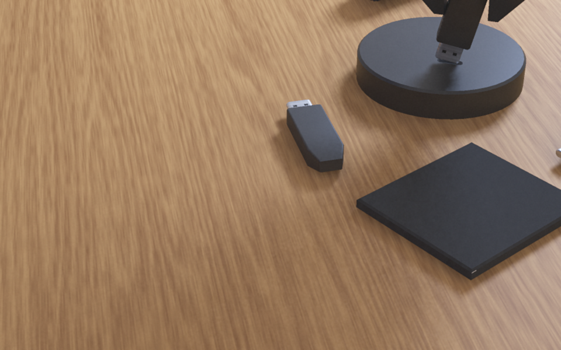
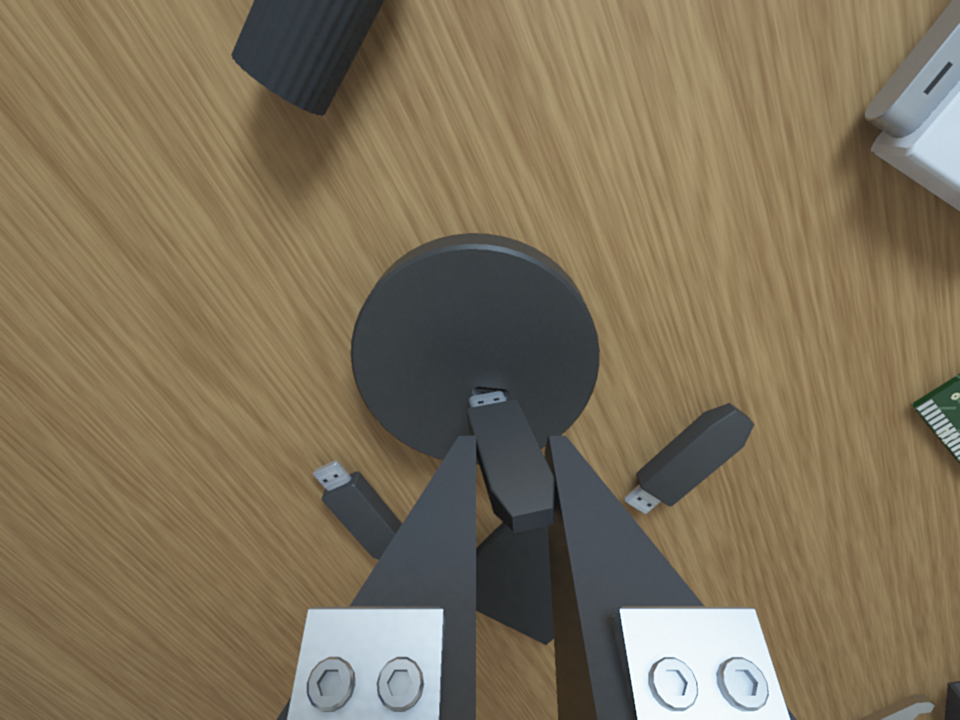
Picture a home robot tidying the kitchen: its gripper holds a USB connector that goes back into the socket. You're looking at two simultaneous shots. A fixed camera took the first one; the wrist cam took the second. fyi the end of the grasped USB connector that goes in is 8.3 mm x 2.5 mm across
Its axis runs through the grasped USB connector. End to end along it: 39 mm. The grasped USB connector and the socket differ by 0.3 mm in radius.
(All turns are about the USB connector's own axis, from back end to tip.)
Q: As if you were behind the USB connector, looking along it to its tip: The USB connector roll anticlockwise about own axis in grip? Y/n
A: yes
